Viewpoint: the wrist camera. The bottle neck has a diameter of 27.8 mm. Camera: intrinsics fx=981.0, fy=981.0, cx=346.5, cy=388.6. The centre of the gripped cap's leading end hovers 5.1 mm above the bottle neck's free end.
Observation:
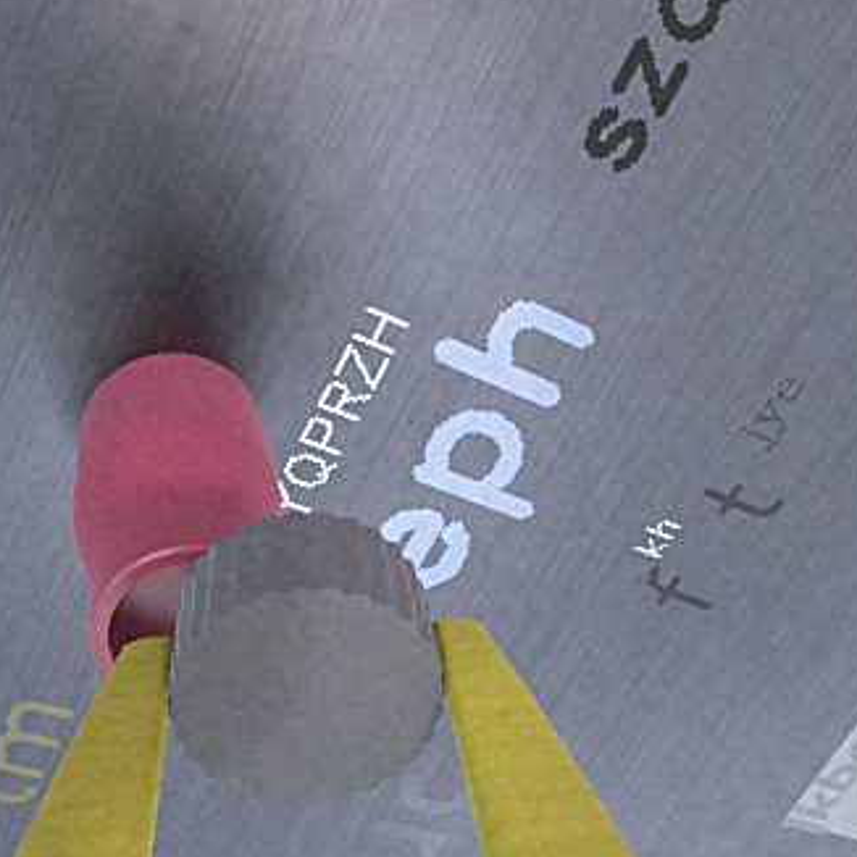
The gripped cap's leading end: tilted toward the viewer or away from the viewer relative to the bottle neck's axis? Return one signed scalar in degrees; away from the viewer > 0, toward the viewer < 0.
-1
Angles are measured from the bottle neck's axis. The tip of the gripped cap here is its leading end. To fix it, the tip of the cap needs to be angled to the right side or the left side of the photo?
It needs to be angled to the left side.
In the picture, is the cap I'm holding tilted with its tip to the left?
No
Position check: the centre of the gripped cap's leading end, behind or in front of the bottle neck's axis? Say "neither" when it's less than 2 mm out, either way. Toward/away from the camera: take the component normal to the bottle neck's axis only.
In front
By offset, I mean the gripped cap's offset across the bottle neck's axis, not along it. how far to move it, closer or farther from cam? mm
farther, 2.5 mm
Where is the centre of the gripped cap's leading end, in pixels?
(303, 616)
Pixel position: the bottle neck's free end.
(190, 632)
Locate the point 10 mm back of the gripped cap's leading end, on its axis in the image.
(305, 665)
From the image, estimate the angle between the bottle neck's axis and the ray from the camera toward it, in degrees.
37
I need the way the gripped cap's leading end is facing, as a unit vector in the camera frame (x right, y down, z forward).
[-0.07, -0.41, 0.91]
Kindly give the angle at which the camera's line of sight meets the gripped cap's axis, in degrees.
38
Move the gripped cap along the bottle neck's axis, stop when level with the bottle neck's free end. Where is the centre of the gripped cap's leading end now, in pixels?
(297, 594)
